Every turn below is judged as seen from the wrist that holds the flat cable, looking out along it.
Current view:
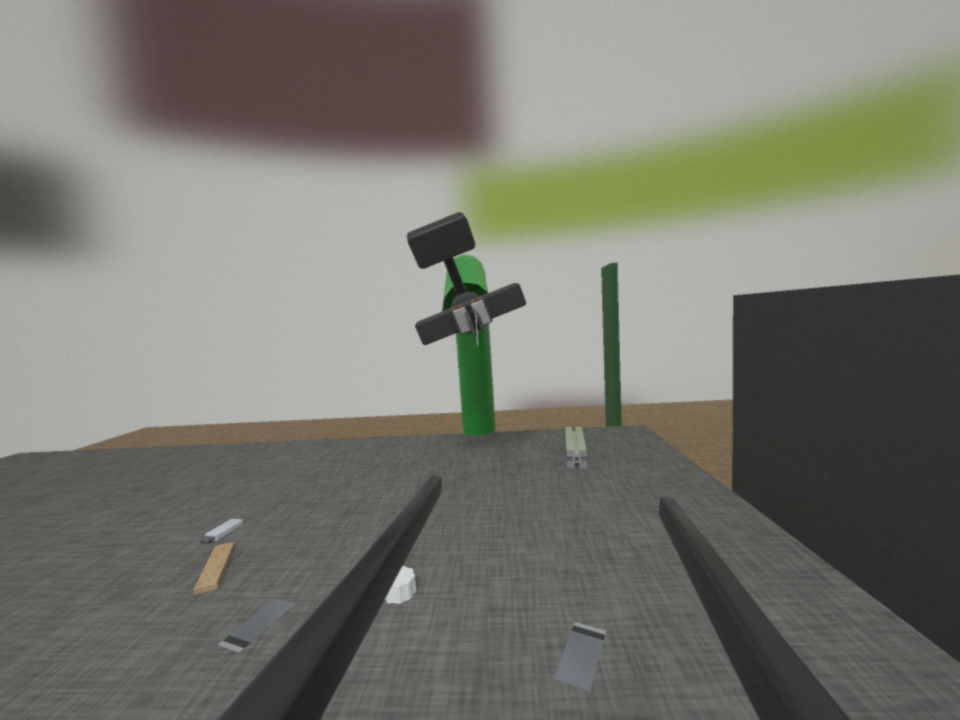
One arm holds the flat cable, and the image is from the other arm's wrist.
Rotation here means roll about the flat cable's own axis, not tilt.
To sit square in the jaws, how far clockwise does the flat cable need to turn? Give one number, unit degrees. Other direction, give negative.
19
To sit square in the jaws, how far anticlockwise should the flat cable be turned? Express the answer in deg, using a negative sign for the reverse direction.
-19
